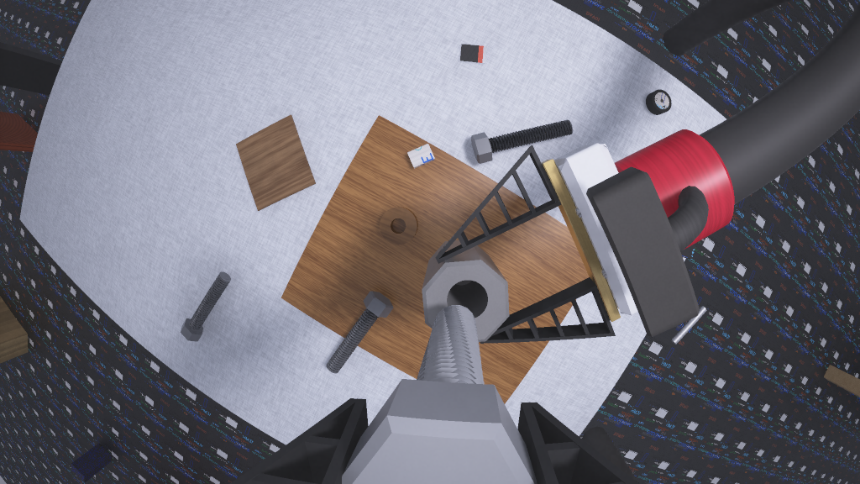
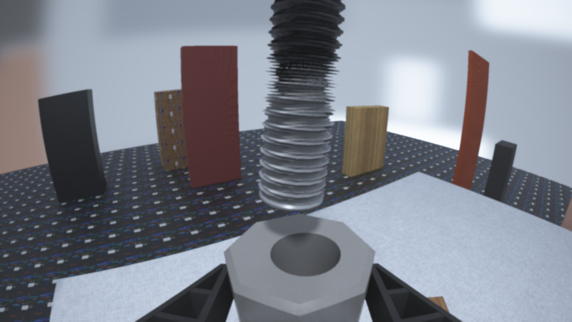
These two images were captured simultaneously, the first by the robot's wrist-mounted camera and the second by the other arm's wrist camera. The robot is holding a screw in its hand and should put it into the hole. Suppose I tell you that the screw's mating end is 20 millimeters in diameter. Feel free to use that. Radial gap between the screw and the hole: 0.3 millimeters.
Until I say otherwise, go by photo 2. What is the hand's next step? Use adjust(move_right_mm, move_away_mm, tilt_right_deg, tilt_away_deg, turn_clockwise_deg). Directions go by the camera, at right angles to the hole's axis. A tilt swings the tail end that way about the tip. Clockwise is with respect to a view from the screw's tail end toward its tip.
adjust(4.3, -9.5, -6, 0, 0)
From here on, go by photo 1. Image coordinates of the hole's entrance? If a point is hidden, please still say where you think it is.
[467, 300]
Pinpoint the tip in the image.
[455, 324]
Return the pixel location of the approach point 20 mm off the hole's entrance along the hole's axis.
[469, 312]
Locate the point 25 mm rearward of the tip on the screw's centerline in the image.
[453, 339]
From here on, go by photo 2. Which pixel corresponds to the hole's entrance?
[305, 252]
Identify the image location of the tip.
[291, 196]
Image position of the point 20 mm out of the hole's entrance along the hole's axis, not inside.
[306, 190]
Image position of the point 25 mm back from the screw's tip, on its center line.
[298, 113]
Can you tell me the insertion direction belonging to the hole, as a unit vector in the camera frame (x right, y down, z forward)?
[0.02, 0.95, 0.32]
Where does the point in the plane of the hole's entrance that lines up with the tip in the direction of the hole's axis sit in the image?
[291, 234]
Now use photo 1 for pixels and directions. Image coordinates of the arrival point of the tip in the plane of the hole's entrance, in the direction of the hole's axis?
[454, 315]
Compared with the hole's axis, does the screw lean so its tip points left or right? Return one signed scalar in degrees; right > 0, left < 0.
2
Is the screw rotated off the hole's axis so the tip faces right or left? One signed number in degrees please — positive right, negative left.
2
